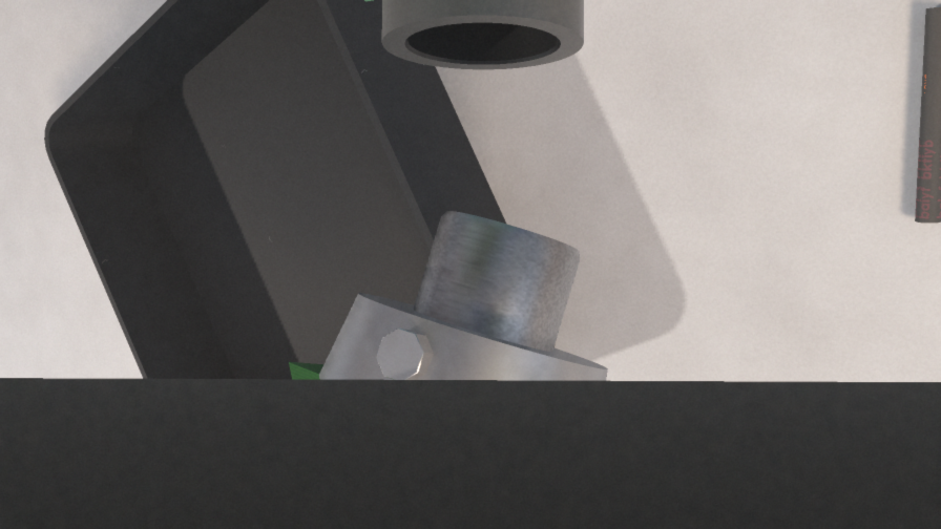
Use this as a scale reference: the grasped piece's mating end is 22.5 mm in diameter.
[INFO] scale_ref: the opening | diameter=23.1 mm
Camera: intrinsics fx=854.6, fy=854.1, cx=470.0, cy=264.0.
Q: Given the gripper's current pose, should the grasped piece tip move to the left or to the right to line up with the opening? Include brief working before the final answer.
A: Tip at (512,231), opening at (482,45)
Gap along the axis ≈ 28.8 mm
Pushed straight in, it lands at (513,46)
Its miss has a component of 30.8 px to the right
Scale that way ≈ 6.45 px/mm
Offset = 30.8 / 6.45 = 4.8 mm
Answer: Left
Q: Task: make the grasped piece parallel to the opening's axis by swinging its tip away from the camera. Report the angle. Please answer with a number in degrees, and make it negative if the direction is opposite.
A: -1
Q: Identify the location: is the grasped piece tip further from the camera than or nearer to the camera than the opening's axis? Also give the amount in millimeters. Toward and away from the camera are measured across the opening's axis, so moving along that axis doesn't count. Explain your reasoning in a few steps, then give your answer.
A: Tip at (512,231), opening at (482,45)
Gap along the axis ≈ 28.8 mm
Pushed straight in, it lands at (513,46)
Its miss has a component of 0.9 px further from the camera
Scale that way ≈ 1.73 px/mm
Offset = 0.9 / 1.73 = 0.5 mm
Answer: 0.5 mm further
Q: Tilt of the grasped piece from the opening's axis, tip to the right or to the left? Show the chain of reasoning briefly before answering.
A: Tip at (512,231)
20 mm back along its center line: (475,355)
If it were straight, that would be at (511,360)
The difference has a component of 36.6 px to the left
At about 6.47 px/mm, that's 36.6 / 6.47 = 5.7 mm
Its tail end leans asin(5.7 / 20) = 17° that way, so its tip points to the right
Answer: Right
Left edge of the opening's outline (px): (408,45)
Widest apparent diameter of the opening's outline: 149 px
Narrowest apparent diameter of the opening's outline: 40 px
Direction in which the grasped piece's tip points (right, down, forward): [0.29, -0.96, 0.03]
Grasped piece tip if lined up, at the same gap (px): (481,231)
